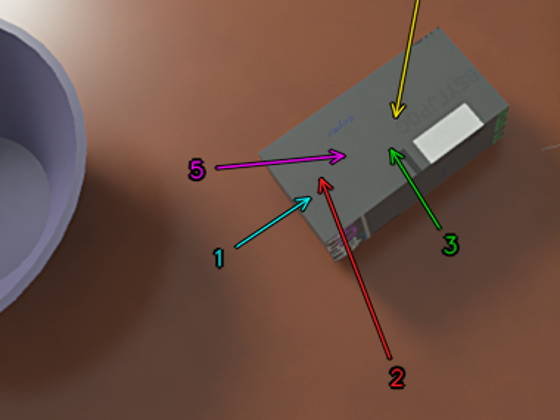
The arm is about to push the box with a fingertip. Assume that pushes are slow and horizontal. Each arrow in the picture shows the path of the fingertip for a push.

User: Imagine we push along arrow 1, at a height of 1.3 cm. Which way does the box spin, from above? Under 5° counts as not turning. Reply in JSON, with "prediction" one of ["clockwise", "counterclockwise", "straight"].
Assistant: {"prediction": "straight"}
